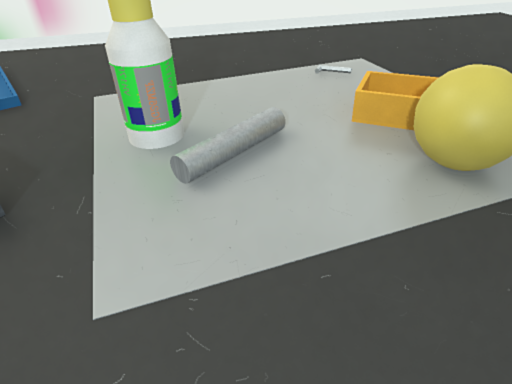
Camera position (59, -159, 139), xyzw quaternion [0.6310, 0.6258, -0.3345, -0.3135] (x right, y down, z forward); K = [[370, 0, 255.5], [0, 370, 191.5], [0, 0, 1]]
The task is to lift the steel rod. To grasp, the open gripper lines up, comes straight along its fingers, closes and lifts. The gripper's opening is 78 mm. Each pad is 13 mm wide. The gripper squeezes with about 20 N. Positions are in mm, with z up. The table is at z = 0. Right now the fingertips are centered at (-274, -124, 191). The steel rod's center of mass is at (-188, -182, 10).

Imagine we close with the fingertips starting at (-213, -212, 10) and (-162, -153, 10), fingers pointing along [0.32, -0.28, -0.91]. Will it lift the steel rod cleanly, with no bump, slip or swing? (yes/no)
yes
